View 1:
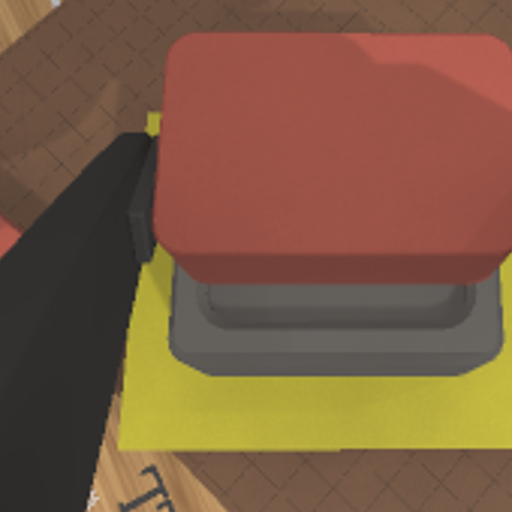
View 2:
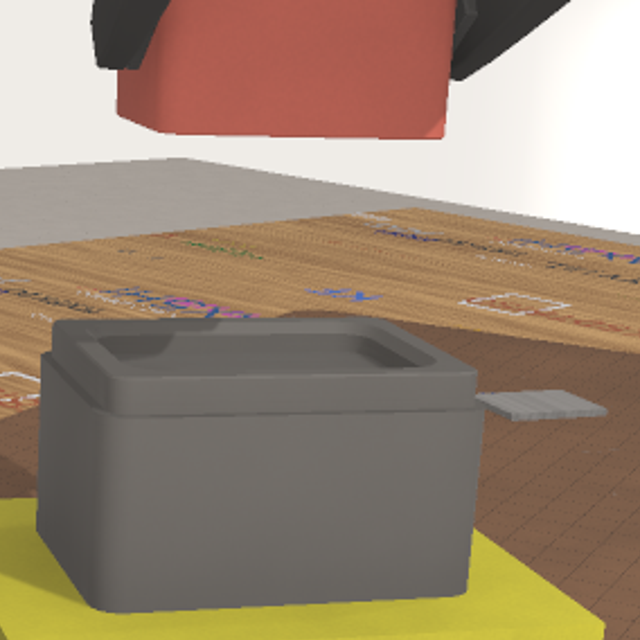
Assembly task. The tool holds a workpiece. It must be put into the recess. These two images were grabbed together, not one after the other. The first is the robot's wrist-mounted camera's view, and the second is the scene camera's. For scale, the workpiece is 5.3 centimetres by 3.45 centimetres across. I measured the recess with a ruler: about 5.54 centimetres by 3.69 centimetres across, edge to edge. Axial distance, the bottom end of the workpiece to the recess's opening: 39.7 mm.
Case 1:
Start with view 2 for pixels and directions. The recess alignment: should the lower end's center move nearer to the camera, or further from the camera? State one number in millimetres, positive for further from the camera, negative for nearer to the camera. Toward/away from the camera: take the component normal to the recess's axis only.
0.3

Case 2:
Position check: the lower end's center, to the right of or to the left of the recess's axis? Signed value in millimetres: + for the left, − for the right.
-0.9

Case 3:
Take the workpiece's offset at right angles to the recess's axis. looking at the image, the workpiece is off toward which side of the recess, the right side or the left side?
the right side

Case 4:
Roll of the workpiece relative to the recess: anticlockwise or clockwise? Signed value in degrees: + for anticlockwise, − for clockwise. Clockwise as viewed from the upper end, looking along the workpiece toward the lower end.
0.0

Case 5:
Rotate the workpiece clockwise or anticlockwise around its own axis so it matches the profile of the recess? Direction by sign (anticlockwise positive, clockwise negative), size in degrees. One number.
0.0

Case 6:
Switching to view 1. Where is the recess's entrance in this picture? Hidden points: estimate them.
[337, 233]

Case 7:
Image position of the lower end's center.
[340, 184]

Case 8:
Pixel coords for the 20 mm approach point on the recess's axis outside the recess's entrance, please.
[336, 210]

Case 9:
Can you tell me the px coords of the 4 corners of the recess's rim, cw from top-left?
[213, 152], [460, 153], [468, 319], [203, 320]

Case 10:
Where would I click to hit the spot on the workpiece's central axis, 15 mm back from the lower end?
[340, 157]

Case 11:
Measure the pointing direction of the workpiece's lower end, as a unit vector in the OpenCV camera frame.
[-0.02, 0.36, 0.93]

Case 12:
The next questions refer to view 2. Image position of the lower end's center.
[277, 127]

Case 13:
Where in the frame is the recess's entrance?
[258, 344]

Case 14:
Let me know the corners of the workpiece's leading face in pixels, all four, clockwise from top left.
[113, 114], [378, 120], [449, 140], [162, 134]

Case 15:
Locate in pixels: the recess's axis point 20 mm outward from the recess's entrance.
[265, 236]

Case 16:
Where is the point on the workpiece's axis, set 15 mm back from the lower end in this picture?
[283, 40]

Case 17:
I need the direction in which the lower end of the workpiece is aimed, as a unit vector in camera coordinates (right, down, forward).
[-0.05, 0.95, 0.30]

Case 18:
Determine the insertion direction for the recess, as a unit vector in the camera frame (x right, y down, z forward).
[-0.05, 0.95, 0.30]

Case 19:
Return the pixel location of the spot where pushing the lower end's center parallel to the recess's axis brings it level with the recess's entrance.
[263, 345]

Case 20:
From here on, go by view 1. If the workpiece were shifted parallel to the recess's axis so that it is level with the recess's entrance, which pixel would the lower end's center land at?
[340, 236]
